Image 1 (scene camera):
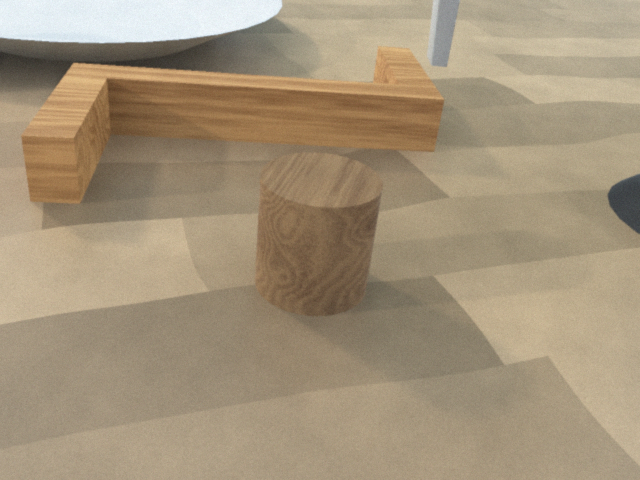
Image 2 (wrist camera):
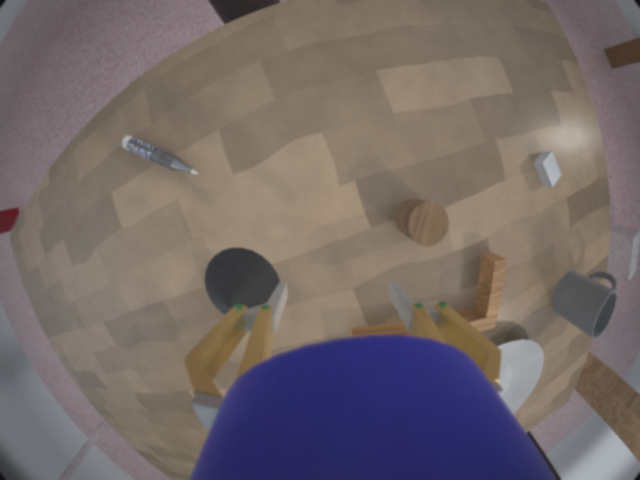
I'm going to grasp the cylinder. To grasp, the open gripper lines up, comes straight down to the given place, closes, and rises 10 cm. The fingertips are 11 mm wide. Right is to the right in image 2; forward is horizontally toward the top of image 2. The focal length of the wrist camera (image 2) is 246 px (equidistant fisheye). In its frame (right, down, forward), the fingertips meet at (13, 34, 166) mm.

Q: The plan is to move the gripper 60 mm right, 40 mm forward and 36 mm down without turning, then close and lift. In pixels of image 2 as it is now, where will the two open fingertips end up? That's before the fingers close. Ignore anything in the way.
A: (367, 224) and (447, 225)

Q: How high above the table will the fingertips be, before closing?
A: 26 mm

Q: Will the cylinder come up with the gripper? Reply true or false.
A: true

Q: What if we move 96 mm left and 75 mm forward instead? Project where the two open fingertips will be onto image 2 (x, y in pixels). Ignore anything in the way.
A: (159, 186) and (245, 178)

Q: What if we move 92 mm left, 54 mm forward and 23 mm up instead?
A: (146, 218) and (242, 215)

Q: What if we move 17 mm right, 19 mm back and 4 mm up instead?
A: (311, 316) and (409, 313)

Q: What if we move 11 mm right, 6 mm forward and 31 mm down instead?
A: (306, 267) and (393, 266)

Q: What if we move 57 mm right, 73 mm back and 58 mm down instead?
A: (354, 331) and (419, 327)

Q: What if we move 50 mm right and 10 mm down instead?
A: (357, 284) and (444, 280)

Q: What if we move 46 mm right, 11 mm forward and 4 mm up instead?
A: (354, 276) and (450, 273)

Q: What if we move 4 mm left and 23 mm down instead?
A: (286, 277) and (377, 277)
